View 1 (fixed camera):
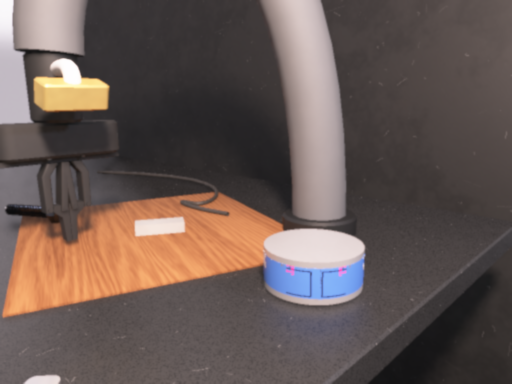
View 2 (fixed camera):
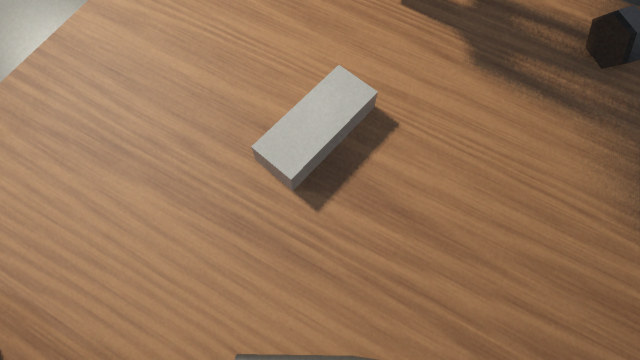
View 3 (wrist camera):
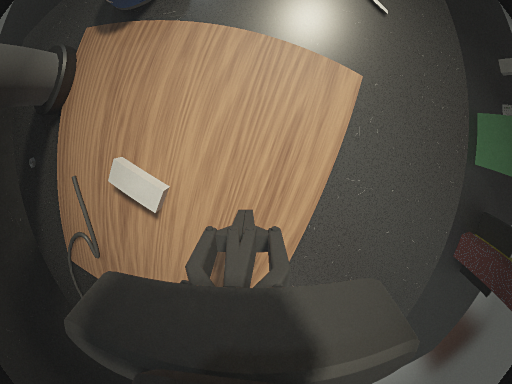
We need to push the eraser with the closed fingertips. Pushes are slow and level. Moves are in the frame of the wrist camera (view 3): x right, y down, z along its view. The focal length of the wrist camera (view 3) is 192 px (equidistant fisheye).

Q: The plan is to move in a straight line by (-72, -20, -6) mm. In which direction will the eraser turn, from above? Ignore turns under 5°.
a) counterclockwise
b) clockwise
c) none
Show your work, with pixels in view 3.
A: The push goes from (245, 216) to (160, 191).
In view 3, it goes mostly left.
The center of mass is at (136, 183).
The push's line passes through the center of mass.
Pushing left, through the center of mass, slides it with almost no turn.
Answer: c

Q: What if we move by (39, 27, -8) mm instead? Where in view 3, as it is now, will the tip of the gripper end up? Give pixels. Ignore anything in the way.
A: (294, 250)
